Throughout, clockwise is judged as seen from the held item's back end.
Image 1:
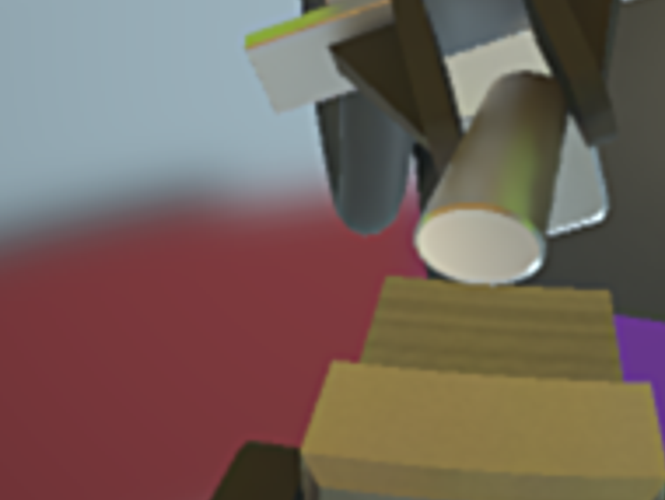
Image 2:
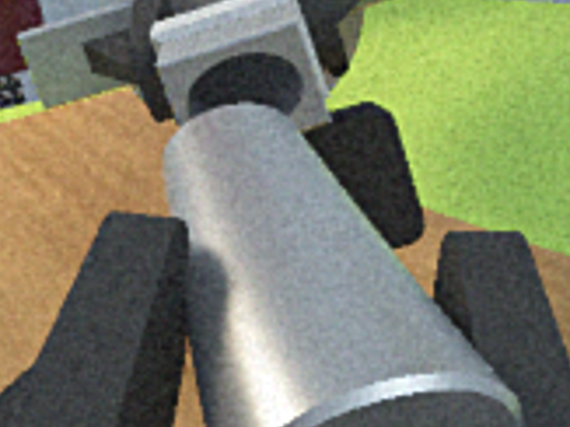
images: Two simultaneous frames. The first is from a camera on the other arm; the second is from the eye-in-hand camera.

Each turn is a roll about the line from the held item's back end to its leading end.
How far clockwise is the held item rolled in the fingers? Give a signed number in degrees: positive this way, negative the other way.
-20
